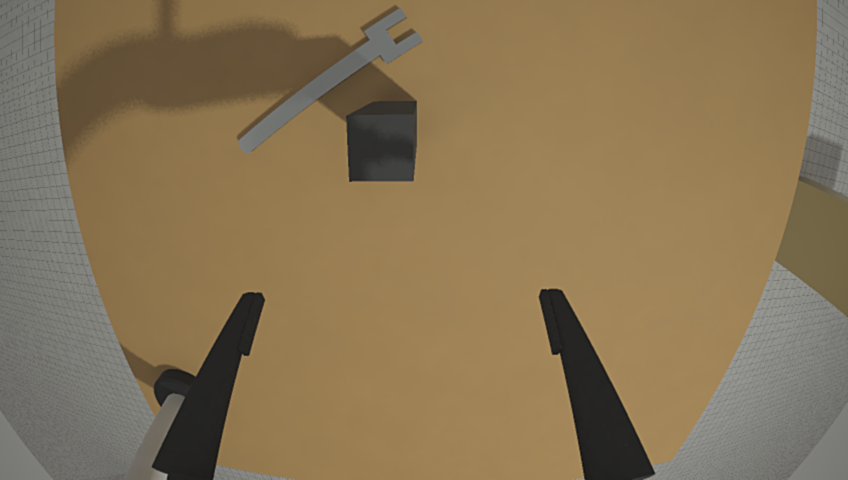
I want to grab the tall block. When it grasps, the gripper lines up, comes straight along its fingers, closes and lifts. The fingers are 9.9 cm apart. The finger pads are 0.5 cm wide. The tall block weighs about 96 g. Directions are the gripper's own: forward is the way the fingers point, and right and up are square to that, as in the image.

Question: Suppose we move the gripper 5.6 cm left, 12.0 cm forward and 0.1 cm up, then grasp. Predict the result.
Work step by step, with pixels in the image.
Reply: Open fingertips: (238, 139) and (395, 128)
Their height above the table: 6.0 cm
Way in: a finger hits the tall block at (391, 179).
Answer: A finger hits the tall block on the way in.

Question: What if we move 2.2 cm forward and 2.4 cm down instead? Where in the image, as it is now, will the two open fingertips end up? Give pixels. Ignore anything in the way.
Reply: (292, 290) and (518, 287)

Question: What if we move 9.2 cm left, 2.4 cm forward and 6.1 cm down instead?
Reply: (169, 323) and (324, 332)

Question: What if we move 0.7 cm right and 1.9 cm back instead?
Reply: (269, 340) and (570, 336)
